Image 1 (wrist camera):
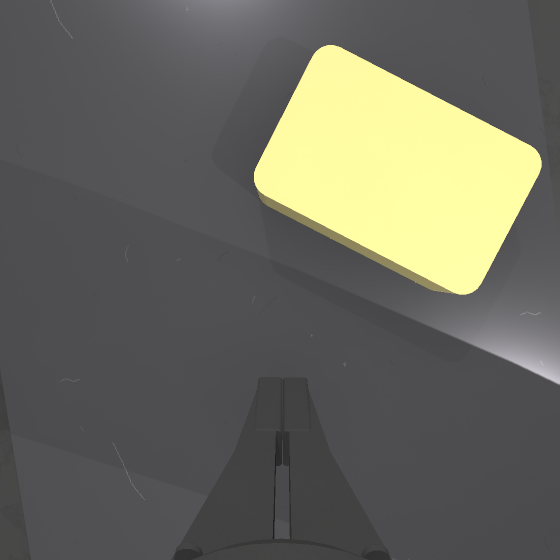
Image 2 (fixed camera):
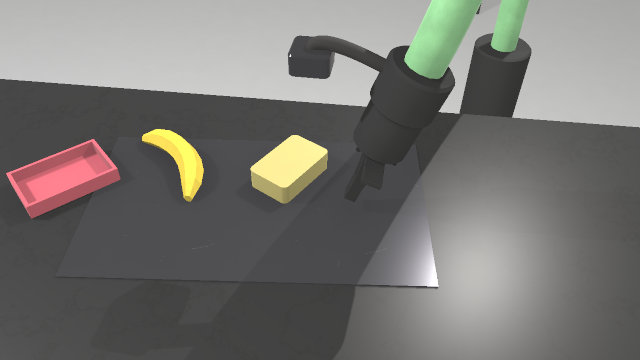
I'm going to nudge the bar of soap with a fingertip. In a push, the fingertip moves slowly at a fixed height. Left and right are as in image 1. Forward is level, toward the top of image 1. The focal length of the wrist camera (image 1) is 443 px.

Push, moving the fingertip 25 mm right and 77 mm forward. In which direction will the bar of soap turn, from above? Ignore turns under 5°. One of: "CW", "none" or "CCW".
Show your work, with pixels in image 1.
The push goes from (282, 393) to (350, 184).
In image 1, it goes mostly up.
The center of mass is at (388, 178). Projected to the push's height, it's at (391, 175).
The push's line passes left of the center of mass.
Pushing up, left of the center of mass, turns it clockwise.
Answer: CW

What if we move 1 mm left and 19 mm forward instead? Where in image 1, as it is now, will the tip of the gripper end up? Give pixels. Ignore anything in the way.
(281, 343)

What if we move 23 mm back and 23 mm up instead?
(282, 486)
